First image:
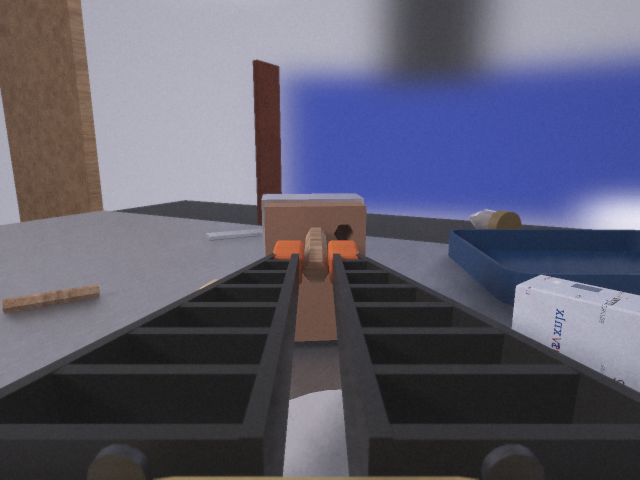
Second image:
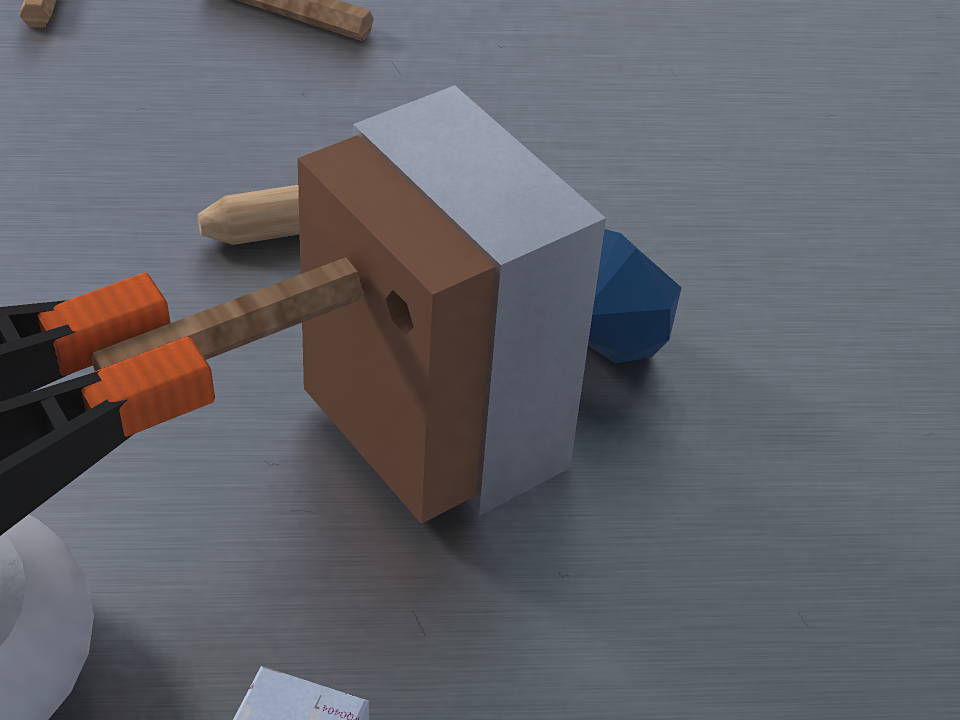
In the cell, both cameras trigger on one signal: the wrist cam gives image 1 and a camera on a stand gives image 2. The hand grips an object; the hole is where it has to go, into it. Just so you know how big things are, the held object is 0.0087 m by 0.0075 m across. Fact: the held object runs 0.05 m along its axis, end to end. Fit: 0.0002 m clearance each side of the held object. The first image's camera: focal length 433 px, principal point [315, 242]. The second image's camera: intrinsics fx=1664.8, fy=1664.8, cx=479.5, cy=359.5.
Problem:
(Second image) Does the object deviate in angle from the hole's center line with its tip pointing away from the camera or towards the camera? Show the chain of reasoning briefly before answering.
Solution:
Tip at [353, 278]
30 mm back along its center line: [204, 335]
If it were straight, that would be at [210, 340]
The difference has a component of 4.6 px away from the camera
At about 1.79 px/mm, that's 4.6 / 1.79 = 2.6 mm
Its tail end leans asin(2.6 / 30) = 5° that way, so its tip points towards the camera
Answer: towards
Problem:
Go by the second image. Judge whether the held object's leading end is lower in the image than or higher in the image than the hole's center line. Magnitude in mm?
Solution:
9.1 mm higher
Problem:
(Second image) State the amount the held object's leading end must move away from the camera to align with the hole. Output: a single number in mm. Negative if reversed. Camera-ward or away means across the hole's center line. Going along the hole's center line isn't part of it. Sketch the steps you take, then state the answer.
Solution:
The second image: tip at [353, 278], hole at [399, 312]
The first image: tip at [315, 235], hole at [344, 233]
Let g be the gap along the axis, d the offset away from the second image's camera, and s the offset downward in the second image
s ≈ -9.1 mm
In the second image it looks 5.2 mm out along the axis: 0.91 g + 0.42 d + 0.01 s = 5.2
In the first image it looks -10.3 mm across the axis (right is positive): -0.98 d + 0.19 s = -10.3
Solving: g = 1.8 mm, d = 8.7 mm
Answer: -8.7
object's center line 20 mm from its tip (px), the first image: [315, 248]
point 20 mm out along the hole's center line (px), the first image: [351, 243]
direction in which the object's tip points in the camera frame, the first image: [0.00, -0.25, 0.97]
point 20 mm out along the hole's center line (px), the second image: [305, 354]
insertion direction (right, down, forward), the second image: [0.81, -0.38, 0.45]
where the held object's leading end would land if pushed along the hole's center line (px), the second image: [361, 275]
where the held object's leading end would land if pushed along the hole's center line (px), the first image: [315, 235]
